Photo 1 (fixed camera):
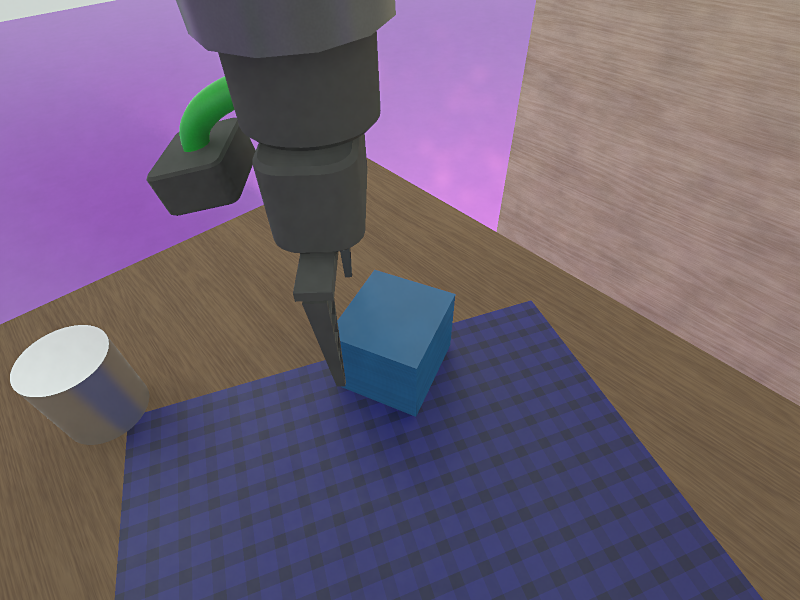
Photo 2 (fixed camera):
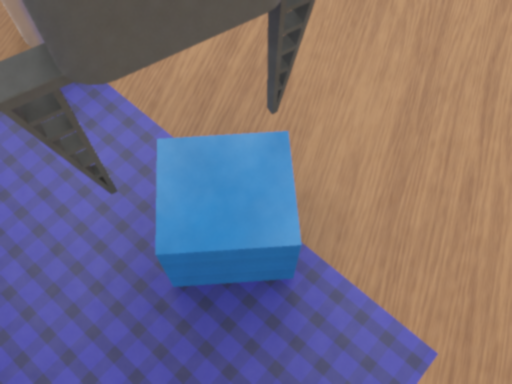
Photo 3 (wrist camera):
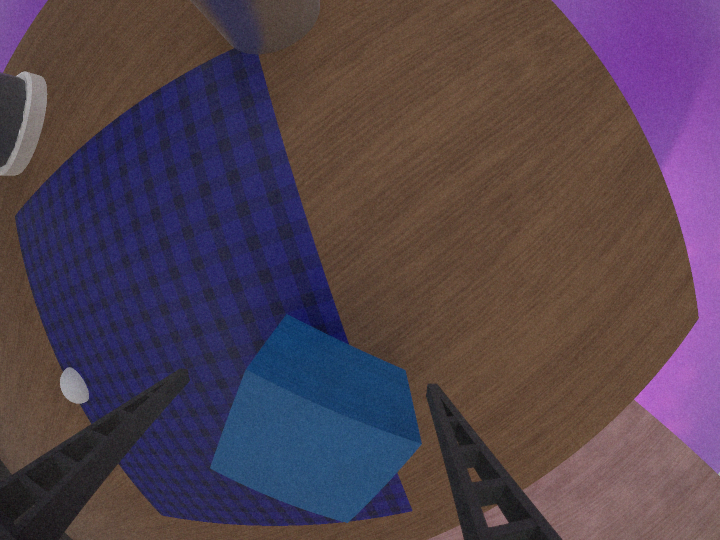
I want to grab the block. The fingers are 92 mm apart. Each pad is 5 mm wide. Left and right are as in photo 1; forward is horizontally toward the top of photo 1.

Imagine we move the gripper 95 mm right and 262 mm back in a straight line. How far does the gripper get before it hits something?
About 22 mm
